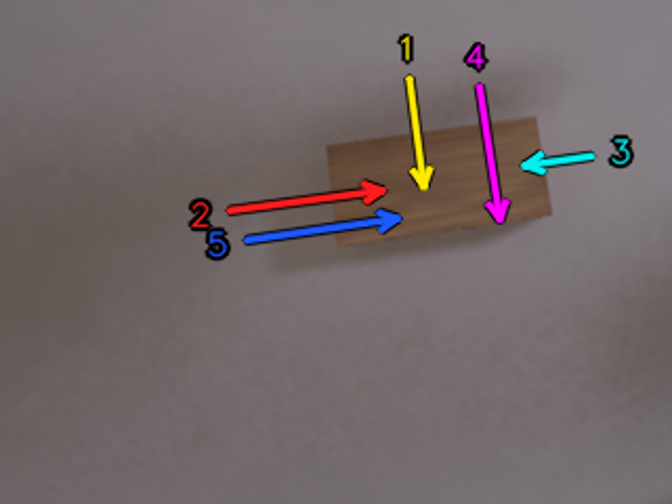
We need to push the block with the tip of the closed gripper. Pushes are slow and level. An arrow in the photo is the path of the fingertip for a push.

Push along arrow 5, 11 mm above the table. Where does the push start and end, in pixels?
From (246, 240) to (397, 218)

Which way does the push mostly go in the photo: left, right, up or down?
right

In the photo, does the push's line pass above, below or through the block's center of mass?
Below it

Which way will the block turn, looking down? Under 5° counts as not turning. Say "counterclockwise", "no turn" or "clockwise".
counterclockwise
